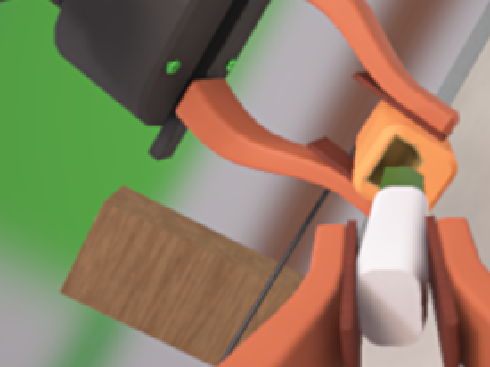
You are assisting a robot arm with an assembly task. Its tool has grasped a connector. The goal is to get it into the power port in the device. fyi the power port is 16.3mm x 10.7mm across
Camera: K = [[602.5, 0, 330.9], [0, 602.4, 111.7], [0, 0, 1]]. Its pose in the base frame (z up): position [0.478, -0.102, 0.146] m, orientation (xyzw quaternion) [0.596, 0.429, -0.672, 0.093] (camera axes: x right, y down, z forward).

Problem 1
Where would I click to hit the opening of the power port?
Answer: [396, 167]
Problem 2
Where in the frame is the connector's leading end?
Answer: [406, 194]
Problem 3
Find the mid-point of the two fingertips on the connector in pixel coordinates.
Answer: [393, 250]
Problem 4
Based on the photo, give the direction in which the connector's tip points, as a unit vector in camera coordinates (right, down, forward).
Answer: [0.17, -0.24, 0.96]
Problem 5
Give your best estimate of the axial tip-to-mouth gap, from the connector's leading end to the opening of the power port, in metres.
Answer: 0.020
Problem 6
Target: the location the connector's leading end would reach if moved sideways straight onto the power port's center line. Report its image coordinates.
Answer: [398, 194]
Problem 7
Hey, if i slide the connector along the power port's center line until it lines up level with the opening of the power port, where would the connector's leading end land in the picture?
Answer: [402, 167]
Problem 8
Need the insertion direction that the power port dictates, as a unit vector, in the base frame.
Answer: [-0.88, -0.47, -0.01]
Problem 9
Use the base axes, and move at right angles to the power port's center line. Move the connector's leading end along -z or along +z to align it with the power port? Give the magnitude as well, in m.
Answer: 0.002 m +z
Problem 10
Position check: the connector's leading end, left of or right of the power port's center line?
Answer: right
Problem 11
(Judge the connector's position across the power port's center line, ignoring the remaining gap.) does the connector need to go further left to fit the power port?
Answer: yes
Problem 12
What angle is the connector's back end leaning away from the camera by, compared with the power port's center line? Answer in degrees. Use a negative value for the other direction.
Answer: -2
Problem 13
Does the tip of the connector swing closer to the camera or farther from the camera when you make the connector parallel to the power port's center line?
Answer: closer
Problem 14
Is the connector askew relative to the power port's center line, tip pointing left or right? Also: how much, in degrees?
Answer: 6 deg right
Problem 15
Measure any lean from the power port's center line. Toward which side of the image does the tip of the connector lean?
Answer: Right
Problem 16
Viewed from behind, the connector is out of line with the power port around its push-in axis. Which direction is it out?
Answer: Counterclockwise
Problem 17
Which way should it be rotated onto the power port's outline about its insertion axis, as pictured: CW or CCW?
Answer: CW
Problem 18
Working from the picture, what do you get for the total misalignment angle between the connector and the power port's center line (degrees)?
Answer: 6
